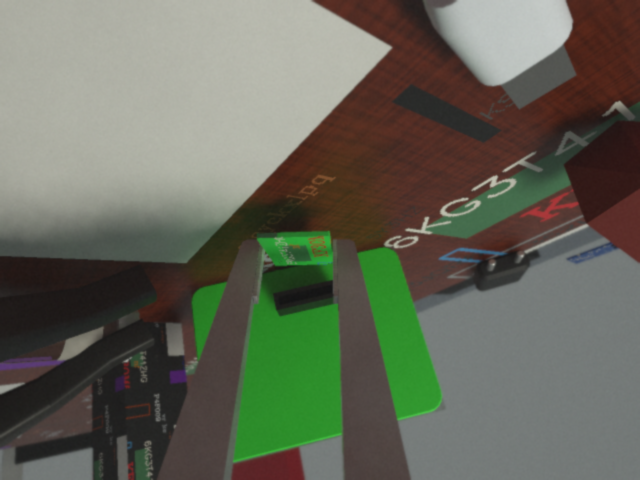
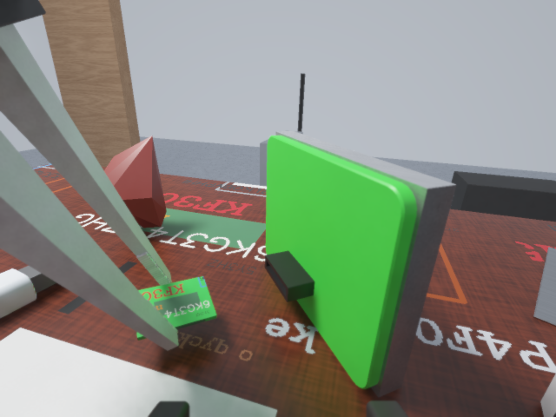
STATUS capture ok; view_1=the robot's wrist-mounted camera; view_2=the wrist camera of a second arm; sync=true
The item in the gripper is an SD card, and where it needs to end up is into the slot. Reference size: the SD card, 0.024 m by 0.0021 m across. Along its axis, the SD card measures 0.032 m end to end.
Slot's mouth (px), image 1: (306, 294)
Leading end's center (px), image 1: (305, 262)
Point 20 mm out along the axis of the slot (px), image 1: (303, 282)
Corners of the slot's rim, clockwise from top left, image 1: (277, 296), (331, 284), (334, 292), (279, 305)
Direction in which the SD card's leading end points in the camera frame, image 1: [0.08, 0.34, 0.94]
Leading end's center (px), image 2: (209, 295)
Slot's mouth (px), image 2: (275, 276)
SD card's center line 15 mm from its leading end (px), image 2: (176, 304)
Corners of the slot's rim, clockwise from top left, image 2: (266, 259), (286, 288), (285, 296), (266, 266)
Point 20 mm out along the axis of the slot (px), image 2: (236, 285)
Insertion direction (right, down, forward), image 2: [0.92, -0.12, 0.36]
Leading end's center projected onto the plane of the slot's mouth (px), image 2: (273, 281)
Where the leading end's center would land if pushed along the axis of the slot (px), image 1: (308, 284)

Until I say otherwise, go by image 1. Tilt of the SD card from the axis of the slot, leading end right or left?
Right

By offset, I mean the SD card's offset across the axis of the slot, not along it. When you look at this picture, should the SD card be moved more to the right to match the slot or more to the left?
left

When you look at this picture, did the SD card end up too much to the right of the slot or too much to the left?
right

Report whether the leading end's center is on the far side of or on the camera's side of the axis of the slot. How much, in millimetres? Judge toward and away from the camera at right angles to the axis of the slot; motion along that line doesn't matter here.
4 mm to the far side

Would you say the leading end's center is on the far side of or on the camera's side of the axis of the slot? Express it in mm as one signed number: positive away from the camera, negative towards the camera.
+4

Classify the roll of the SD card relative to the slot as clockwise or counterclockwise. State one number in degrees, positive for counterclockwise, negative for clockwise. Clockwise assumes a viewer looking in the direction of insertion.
-13.0

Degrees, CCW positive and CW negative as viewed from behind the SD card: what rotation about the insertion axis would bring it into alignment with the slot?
13.0°

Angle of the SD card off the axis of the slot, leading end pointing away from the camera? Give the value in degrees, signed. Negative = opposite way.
+1.9
